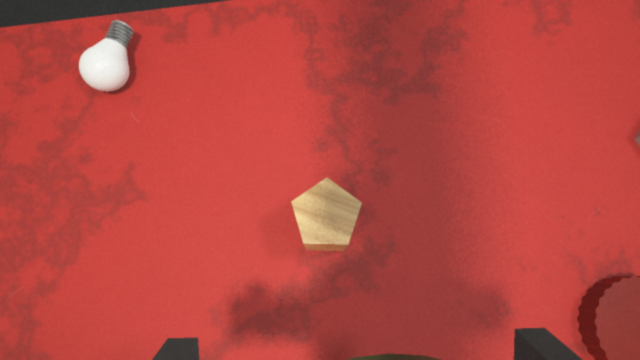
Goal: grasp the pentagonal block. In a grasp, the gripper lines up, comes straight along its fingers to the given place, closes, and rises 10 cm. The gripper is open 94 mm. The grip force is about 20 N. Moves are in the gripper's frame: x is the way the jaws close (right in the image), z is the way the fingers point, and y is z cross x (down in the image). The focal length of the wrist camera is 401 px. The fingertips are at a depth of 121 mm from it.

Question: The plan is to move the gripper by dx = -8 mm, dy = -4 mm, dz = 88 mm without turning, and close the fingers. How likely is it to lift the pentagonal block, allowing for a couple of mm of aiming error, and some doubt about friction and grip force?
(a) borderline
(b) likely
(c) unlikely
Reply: a

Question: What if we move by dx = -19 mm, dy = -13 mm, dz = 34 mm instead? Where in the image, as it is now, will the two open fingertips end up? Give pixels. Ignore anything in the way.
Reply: (175, 276) and (421, 269)

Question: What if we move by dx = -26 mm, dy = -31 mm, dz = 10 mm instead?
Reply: (120, 248) and (417, 240)

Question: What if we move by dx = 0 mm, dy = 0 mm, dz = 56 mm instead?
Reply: (237, 285) and (450, 279)

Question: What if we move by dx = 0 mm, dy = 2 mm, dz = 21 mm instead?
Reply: (217, 328) and (483, 320)

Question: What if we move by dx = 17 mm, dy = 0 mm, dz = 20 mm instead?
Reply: (264, 322) and (532, 315)
